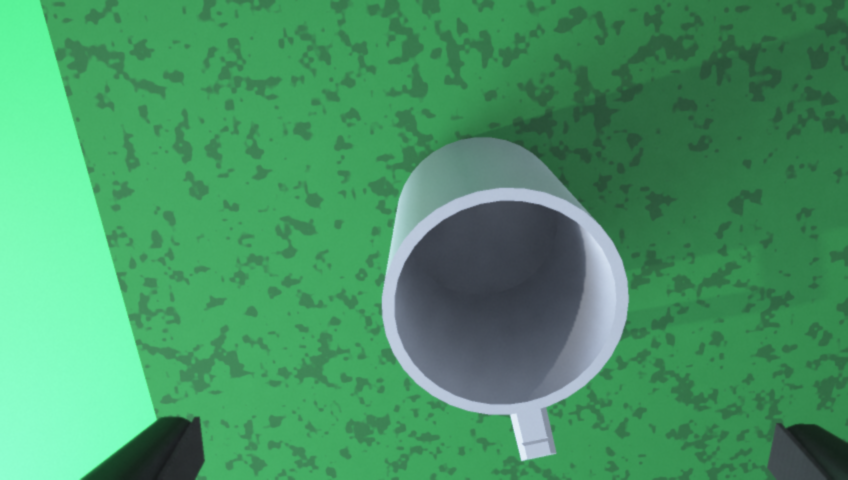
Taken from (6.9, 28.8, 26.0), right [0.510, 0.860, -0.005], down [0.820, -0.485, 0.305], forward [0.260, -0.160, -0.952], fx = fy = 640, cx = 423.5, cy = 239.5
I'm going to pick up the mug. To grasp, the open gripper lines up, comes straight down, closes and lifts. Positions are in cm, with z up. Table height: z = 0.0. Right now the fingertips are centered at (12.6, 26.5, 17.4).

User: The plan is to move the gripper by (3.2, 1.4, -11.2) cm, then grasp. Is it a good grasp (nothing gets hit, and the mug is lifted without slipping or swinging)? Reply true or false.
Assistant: false

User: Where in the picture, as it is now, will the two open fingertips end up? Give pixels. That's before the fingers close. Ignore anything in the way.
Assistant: (405, 288) and (672, 291)
